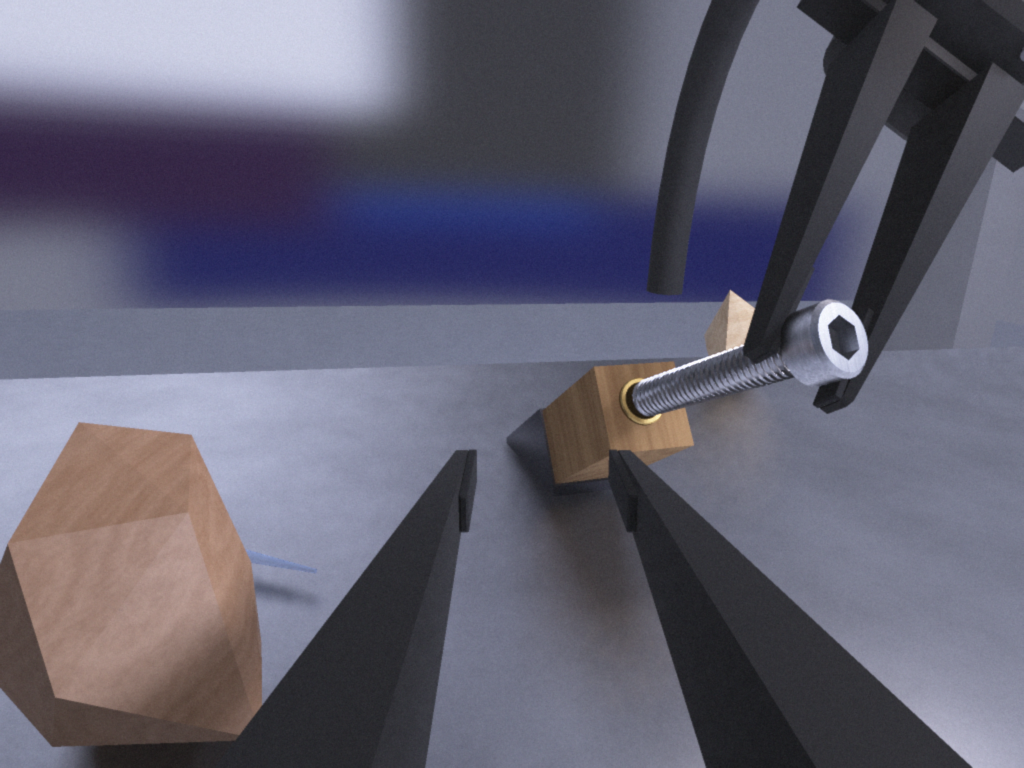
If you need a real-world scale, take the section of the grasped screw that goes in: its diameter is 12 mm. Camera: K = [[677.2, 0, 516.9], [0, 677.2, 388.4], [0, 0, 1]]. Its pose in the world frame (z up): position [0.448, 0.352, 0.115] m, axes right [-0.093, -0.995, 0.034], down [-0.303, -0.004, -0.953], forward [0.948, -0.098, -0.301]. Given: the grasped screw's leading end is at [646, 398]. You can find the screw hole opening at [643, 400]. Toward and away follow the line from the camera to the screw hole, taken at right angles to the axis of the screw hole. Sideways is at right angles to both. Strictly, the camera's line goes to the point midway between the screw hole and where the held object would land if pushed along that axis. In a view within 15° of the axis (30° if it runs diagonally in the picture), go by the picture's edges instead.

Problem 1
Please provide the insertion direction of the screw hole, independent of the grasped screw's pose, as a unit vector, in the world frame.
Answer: [0.79, 0.20, -0.58]

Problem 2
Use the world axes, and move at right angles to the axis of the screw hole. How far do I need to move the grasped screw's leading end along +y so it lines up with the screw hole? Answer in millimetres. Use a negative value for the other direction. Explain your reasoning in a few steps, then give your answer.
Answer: Move down in the image ≈ 0.0 mm, along [-0.41, -0.52, -0.75]
Move farther from the camera ≈ 0.0 mm, along [0.45, -0.83, 0.33]
y: 0.0 × -0.52 + 0.0 × -0.83 = 0.0 mm
So: 0.0

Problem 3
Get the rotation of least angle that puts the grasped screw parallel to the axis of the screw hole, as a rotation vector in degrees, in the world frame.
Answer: [-7, 5, -8]

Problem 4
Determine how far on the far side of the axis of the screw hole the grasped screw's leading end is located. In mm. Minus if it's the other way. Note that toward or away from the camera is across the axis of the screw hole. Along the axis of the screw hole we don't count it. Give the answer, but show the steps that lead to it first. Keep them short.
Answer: Tip at [646, 398], screw hole at [643, 400]
Gap along the axis ≈ 2.2 mm
Pushed straight in, it lands at [643, 400]
Its miss has a component of 0.1 px closer to the camera
Scale that way ≈ 2.67 px/mm
Offset = 0.1 / 2.67 = 0.0 mm
So: 0.0

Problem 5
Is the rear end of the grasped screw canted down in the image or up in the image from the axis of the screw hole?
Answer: down

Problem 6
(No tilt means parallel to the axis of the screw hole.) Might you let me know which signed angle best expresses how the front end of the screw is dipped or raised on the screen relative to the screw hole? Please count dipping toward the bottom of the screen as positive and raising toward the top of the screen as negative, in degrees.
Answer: -10°

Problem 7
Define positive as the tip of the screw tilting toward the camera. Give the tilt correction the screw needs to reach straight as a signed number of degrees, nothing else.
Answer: -6

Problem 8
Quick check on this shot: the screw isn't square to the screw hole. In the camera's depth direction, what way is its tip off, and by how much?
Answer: Toward the camera, 6°
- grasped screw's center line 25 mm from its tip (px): [701, 381]
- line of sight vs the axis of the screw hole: 33°
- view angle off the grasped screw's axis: 40°
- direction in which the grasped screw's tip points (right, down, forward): [-0.46, 0.21, 0.87]
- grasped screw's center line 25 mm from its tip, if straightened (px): [687, 372]
